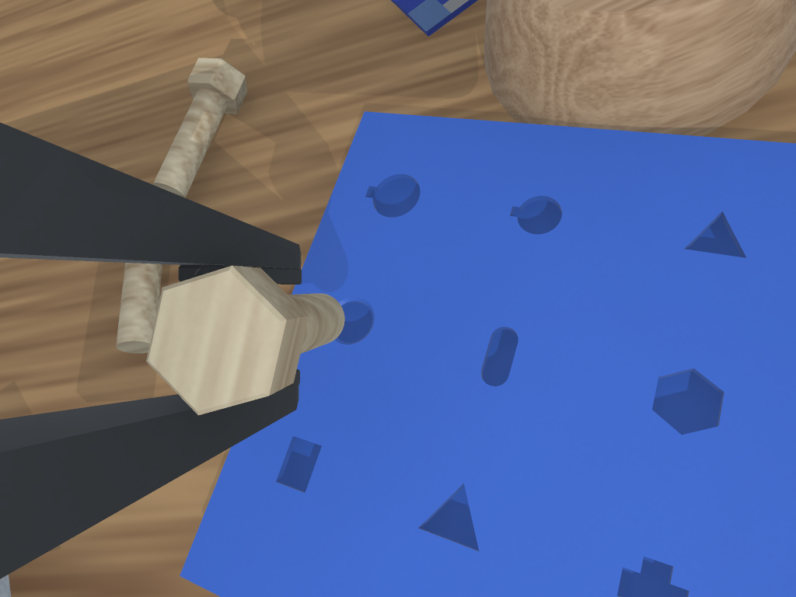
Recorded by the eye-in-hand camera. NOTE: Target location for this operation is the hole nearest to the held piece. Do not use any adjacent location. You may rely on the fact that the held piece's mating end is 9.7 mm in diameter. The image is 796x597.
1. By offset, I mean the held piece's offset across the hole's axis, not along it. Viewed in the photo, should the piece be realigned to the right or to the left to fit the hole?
Left

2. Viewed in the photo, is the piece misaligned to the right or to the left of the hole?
Right

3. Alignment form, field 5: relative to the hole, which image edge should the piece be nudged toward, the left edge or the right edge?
Left edge

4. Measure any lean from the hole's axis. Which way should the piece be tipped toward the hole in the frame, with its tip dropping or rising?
dropping

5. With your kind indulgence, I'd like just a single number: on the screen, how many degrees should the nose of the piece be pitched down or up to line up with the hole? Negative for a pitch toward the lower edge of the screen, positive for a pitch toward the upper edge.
-23.6°

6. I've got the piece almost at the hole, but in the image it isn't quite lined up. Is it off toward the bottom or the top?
bottom

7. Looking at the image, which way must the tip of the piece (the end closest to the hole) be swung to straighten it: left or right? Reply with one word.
right

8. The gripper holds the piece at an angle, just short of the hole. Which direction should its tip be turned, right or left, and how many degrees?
Right, 8.2 degrees

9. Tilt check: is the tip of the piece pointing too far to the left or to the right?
left
